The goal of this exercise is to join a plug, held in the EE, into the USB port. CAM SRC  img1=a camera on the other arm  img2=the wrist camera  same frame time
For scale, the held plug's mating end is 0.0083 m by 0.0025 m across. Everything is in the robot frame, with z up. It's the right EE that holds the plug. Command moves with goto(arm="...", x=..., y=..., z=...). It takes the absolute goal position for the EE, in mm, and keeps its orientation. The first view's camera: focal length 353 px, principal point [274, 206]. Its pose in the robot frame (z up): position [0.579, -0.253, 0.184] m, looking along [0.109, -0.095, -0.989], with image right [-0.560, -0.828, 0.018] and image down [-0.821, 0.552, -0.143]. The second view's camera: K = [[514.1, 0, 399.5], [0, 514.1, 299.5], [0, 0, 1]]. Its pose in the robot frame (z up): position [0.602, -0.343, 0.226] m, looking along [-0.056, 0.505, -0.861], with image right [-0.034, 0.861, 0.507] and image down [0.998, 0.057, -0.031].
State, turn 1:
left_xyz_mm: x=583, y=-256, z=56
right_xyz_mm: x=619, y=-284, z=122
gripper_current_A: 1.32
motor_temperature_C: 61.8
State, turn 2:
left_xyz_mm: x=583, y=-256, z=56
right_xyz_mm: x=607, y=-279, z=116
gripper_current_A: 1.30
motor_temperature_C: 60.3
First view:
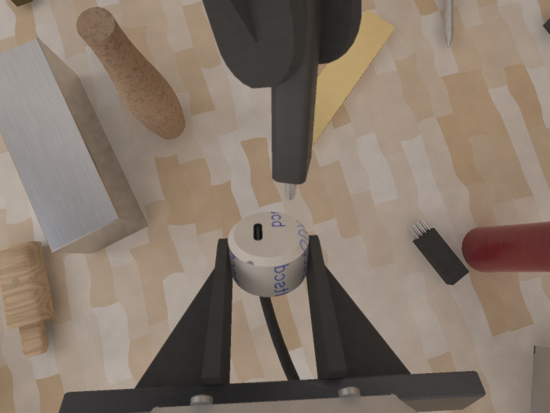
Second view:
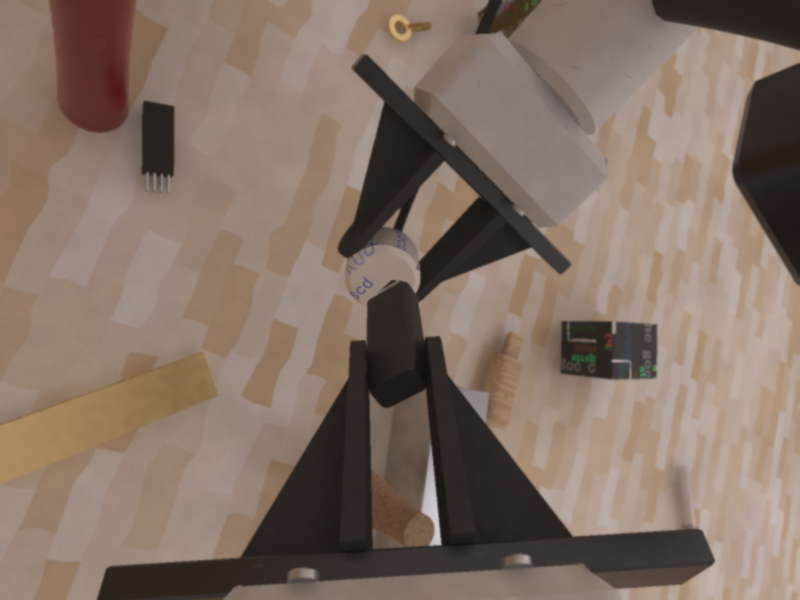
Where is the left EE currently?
x=583, y=-256, z=56
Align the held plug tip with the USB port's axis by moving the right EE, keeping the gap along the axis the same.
goto(arm="right", x=619, y=-275, z=107)
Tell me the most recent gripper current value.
1.30 A
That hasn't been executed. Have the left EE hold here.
goto(arm="left", x=583, y=-256, z=56)
